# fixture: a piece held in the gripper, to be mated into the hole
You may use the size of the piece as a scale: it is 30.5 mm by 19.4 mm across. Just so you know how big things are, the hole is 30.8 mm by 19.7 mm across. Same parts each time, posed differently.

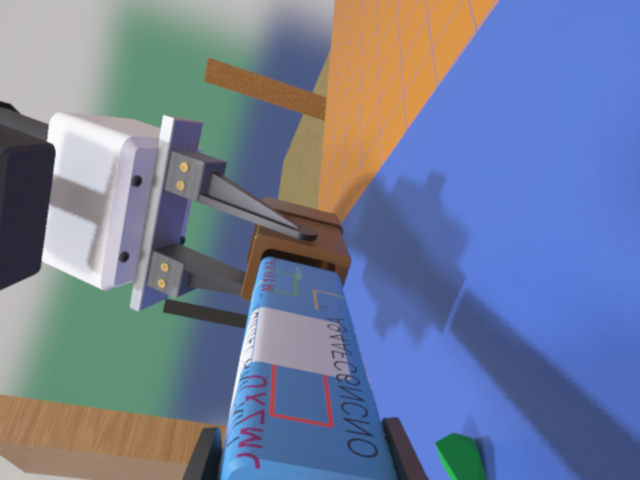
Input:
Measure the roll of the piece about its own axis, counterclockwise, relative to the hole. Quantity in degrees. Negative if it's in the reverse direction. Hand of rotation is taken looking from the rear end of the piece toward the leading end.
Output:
0
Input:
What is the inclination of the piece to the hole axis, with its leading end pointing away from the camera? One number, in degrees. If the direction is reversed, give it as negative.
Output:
0
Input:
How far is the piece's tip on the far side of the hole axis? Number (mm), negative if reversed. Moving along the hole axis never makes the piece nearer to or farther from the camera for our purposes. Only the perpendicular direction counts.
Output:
-0.1
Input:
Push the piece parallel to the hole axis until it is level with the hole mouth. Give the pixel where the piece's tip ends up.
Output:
(295, 278)
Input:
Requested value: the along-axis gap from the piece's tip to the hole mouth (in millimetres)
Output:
9.2 mm

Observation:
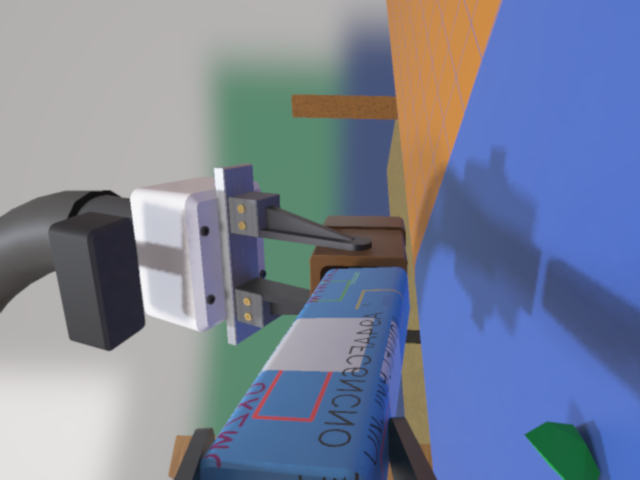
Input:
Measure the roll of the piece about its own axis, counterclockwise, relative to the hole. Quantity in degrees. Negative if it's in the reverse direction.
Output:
6
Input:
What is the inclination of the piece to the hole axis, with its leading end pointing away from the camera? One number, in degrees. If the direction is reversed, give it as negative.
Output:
-1
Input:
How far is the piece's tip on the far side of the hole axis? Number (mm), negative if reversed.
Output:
-4.7
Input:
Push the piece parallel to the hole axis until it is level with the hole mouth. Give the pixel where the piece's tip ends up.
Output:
(368, 279)
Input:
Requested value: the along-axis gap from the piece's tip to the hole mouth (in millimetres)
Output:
13.3 mm

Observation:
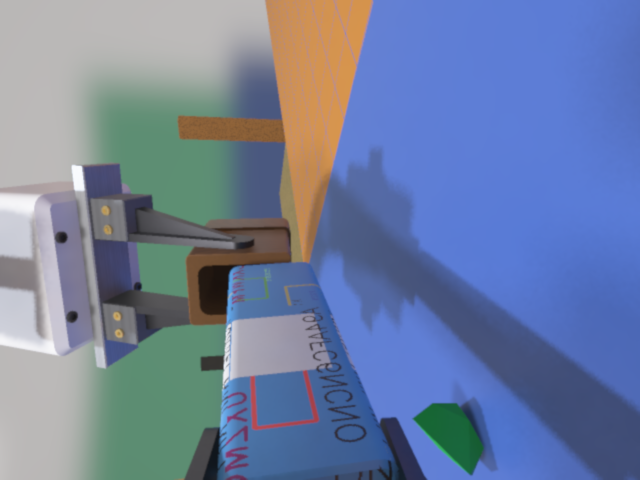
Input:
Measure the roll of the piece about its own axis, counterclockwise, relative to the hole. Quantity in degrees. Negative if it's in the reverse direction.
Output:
1
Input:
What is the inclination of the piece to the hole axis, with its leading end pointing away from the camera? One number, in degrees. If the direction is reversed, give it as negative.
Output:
-4
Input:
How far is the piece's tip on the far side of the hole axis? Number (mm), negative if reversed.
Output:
-2.9
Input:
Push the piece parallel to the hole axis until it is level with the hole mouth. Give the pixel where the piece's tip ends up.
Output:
(272, 285)
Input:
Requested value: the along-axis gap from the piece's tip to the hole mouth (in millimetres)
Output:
2.7 mm

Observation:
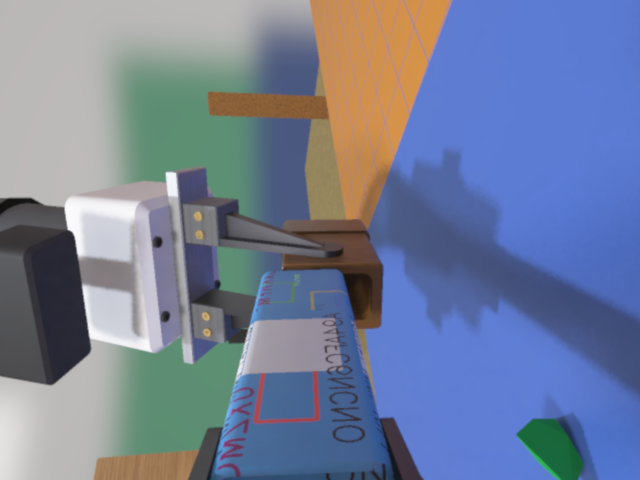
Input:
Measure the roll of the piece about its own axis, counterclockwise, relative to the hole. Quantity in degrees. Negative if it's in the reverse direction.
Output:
1
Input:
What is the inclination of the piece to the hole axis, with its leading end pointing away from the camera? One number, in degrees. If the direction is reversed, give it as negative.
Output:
1
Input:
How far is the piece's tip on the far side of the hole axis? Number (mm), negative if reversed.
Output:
-4.4
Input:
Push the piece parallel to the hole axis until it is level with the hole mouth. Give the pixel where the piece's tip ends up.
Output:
(302, 290)
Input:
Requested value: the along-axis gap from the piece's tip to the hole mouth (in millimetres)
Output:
3.2 mm

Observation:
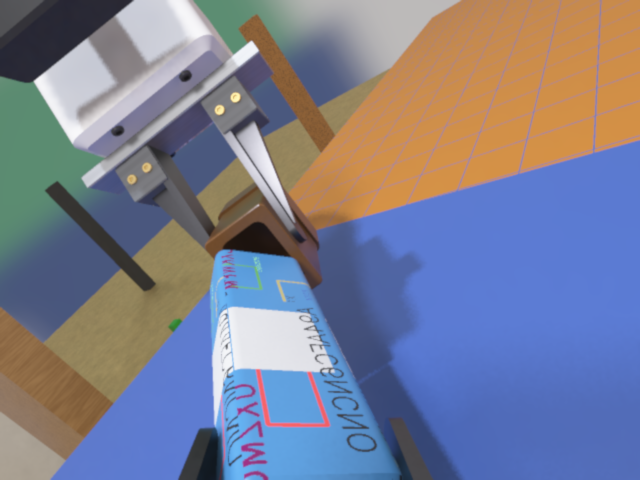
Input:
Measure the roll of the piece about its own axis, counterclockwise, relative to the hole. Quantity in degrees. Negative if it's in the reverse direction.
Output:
41
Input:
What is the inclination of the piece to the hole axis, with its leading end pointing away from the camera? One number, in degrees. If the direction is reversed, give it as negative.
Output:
-1
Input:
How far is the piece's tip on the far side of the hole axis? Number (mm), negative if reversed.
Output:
3.6
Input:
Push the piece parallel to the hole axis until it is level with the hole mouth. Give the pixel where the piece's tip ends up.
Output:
(255, 271)
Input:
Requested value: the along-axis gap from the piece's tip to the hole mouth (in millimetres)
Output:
5.6 mm

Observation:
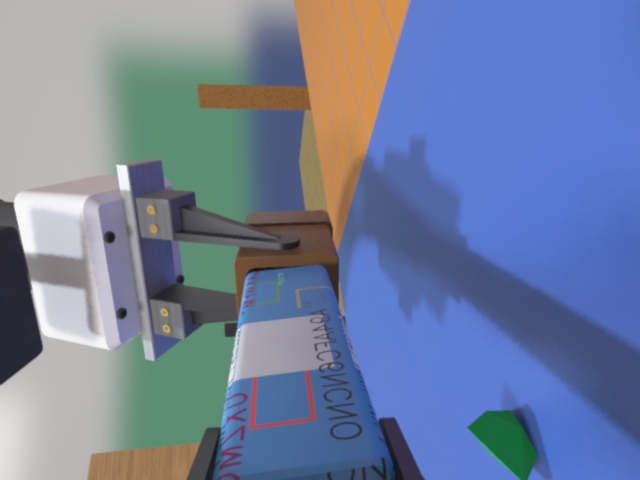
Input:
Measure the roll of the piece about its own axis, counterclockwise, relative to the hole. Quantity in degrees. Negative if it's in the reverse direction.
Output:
4
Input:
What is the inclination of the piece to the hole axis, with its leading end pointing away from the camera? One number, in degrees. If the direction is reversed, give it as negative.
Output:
1
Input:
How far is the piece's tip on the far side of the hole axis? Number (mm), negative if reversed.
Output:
0.0
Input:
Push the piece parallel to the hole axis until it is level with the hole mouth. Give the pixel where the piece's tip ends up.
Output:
(288, 290)
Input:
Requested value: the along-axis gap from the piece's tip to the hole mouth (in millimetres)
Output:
0.9 mm

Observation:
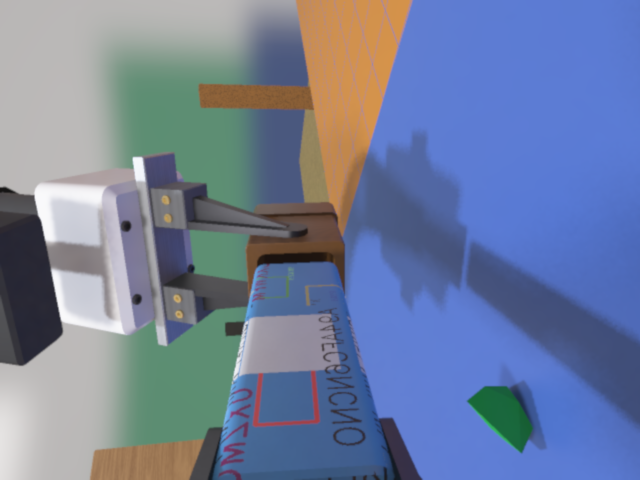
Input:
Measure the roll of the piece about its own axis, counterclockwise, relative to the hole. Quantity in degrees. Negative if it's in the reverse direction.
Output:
0
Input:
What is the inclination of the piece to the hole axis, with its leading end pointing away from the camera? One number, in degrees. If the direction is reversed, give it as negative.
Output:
0
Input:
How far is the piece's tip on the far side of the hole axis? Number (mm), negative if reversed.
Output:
0.0
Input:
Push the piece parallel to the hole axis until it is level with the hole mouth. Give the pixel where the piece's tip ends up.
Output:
(296, 276)
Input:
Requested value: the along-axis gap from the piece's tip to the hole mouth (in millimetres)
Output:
10.6 mm

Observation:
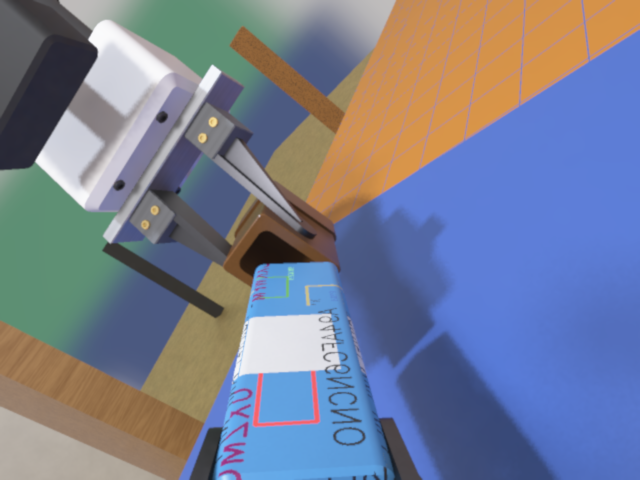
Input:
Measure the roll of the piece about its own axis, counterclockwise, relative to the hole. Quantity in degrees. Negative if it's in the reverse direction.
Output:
38
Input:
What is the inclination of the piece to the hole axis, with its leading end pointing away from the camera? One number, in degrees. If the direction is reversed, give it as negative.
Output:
0
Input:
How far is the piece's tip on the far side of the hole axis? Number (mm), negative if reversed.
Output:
3.3
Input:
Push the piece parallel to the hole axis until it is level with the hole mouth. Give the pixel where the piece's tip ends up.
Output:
(297, 277)
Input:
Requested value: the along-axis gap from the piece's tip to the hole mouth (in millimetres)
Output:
9.6 mm
